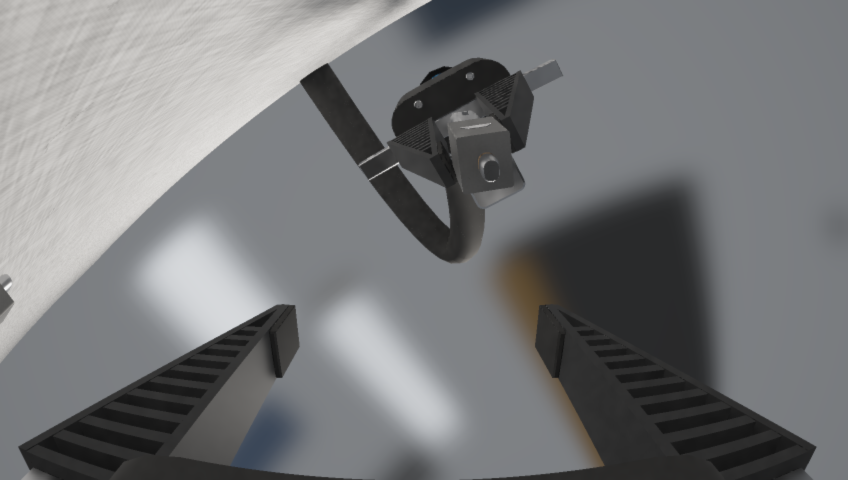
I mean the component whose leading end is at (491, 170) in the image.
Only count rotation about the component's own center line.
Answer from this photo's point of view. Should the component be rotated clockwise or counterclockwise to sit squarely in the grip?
Counterclockwise
